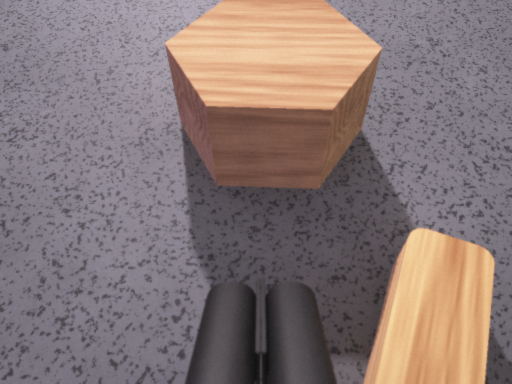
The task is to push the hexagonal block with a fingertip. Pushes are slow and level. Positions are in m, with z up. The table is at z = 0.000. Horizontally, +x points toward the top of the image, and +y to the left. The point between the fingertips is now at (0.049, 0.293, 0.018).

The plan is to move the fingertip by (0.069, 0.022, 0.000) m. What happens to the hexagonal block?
It slides, and turns clockwise by about 25° (seen from above).
